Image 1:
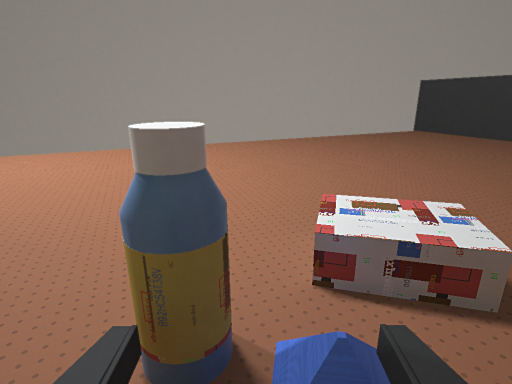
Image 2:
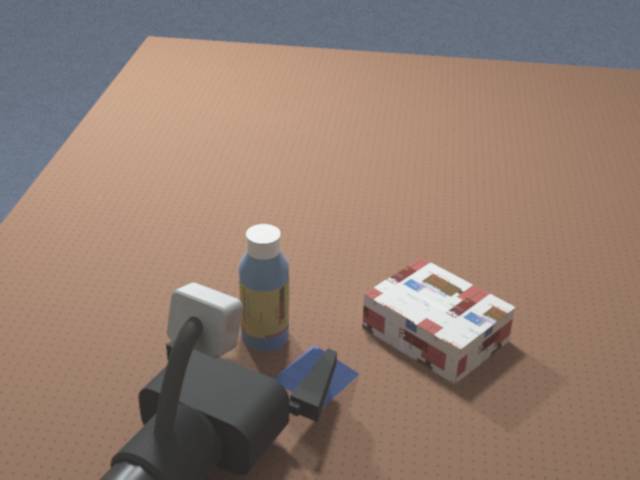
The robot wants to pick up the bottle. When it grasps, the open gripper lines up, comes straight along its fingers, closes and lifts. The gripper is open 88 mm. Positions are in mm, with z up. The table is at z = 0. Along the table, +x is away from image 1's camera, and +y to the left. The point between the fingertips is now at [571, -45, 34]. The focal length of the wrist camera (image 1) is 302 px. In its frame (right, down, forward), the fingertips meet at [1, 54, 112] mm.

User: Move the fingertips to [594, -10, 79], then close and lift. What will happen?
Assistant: It's held firmly, and lifts cleanly.

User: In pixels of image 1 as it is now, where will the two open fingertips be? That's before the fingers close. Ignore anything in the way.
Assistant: [60, 203] and [281, 201]
